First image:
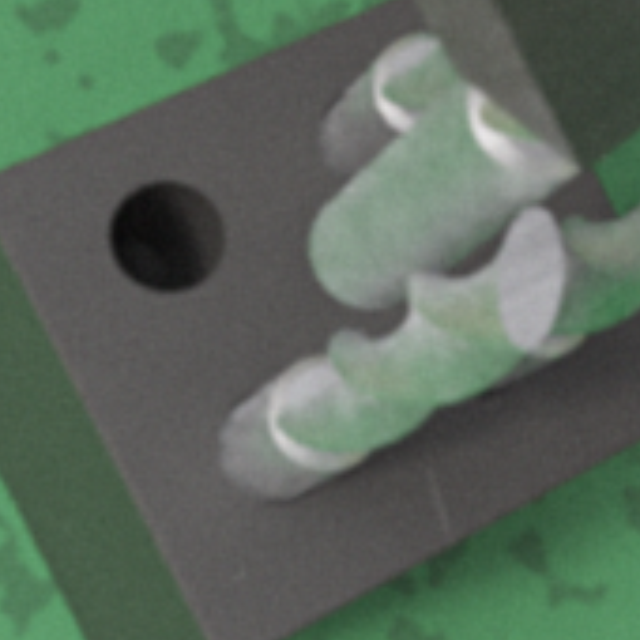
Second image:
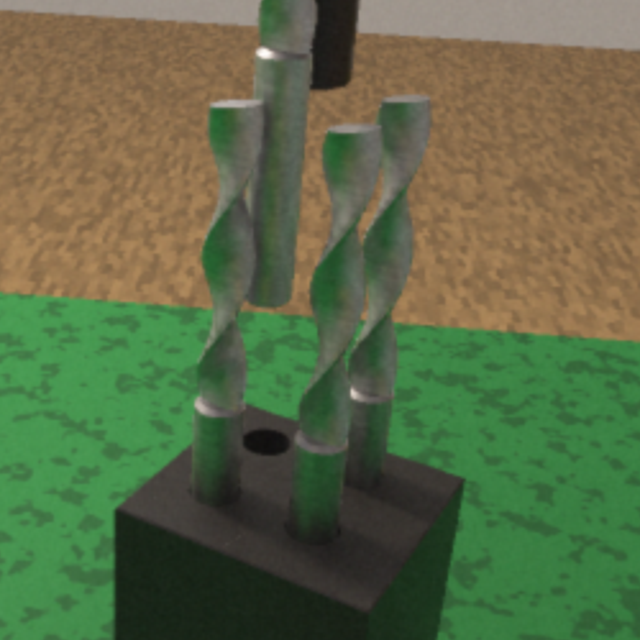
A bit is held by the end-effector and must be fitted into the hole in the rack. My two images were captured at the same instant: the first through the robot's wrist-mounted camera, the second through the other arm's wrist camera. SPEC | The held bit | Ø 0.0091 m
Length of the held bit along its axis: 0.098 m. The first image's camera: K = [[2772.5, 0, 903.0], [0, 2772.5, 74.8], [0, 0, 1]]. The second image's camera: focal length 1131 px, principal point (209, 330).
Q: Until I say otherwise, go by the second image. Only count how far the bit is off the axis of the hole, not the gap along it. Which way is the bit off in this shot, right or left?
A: It's off to the left.

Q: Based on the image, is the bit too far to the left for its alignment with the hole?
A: Yes

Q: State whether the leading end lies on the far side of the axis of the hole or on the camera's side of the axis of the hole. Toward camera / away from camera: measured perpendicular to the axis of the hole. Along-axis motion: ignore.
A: Camera's side

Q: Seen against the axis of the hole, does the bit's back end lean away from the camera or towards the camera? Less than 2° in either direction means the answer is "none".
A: none
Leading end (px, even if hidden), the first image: (368, 250)
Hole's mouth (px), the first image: (167, 236)
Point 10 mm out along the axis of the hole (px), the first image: (189, 211)
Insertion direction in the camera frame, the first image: [-0.41, 0.26, 0.87]
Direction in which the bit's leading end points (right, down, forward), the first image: [-0.41, 0.26, 0.87]
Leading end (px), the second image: (265, 299)
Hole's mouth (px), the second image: (266, 442)
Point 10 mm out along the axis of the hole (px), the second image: (269, 399)
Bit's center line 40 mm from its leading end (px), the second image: (282, 74)
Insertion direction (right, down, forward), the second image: [-0.04, 0.89, 0.46]
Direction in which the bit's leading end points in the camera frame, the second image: [-0.04, 0.89, 0.46]
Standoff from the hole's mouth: 37.2 mm
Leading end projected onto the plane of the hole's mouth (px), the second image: (252, 474)
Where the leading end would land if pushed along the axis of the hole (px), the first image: (263, 338)

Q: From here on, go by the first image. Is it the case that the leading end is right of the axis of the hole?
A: Yes

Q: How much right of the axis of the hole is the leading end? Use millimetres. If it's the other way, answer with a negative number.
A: 8.8
